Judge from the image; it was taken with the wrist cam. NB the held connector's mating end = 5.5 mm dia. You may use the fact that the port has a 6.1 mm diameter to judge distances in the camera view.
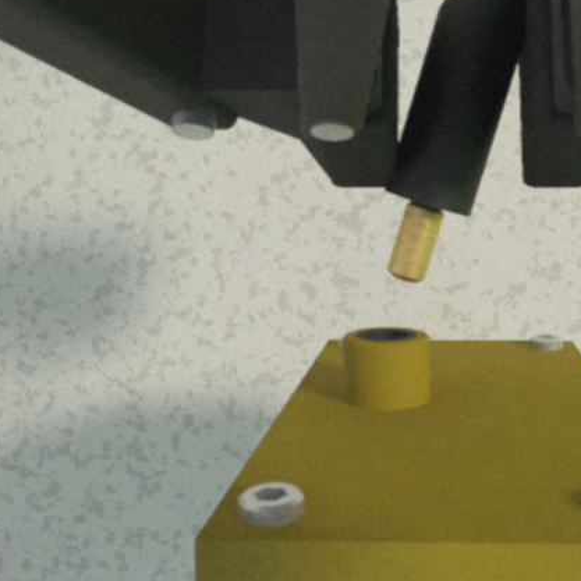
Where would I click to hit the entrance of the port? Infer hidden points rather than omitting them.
(386, 334)

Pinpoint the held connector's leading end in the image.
(404, 278)

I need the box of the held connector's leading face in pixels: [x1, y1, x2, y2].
[391, 274, 417, 283]

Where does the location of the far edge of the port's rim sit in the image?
(386, 330)

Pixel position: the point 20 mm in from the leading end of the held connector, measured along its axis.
(446, 140)

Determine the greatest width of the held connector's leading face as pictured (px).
27

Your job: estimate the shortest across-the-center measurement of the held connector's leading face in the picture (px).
4

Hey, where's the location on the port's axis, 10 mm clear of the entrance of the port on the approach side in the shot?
(386, 263)

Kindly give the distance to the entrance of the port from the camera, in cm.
11.0 cm

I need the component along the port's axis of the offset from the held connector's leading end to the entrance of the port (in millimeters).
7.7

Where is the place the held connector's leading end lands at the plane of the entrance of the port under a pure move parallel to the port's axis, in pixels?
(404, 333)

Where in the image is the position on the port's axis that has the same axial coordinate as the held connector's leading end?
(386, 279)

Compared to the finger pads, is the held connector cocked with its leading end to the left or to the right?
Left
